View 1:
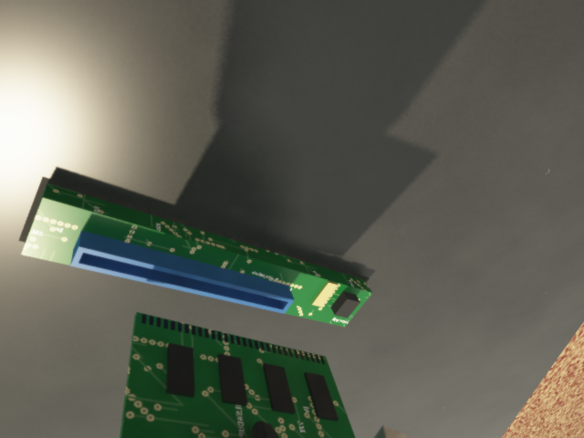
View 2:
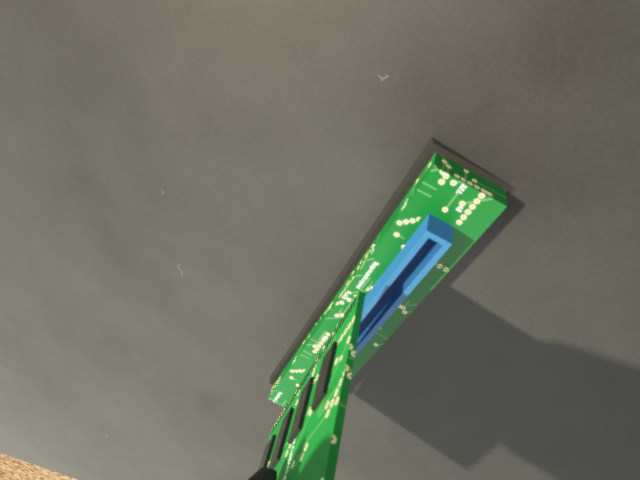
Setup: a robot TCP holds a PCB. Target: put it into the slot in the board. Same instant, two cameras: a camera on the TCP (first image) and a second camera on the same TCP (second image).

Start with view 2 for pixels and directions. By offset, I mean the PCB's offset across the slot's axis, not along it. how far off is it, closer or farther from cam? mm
farther, 13.8 mm

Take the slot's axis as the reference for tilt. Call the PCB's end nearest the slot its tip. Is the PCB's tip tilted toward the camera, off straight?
No.

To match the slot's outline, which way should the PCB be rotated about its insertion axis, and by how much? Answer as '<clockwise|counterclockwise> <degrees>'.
clockwise 2

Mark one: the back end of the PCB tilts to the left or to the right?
right

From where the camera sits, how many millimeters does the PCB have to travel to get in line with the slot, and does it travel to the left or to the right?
11.2 mm, to the right
